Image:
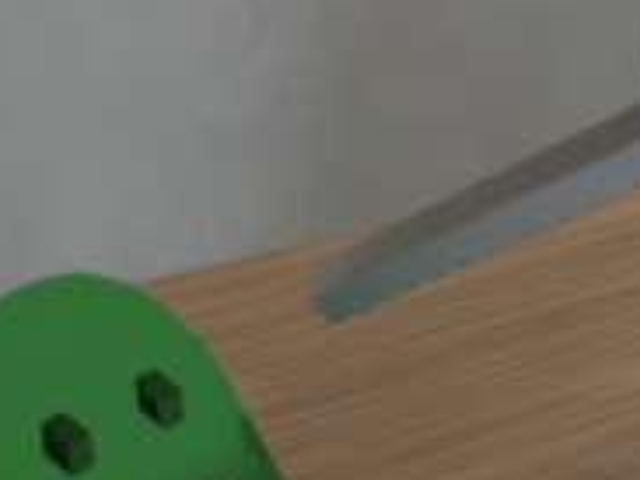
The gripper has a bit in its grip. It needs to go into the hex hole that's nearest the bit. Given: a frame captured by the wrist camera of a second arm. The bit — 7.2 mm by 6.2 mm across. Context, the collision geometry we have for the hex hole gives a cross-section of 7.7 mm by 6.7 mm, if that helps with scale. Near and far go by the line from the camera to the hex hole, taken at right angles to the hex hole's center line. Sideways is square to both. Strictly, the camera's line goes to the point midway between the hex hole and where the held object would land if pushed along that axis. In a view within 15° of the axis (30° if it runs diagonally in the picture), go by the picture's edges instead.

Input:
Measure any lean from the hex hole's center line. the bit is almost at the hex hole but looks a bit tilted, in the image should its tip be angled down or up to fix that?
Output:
its tip should be angled down.
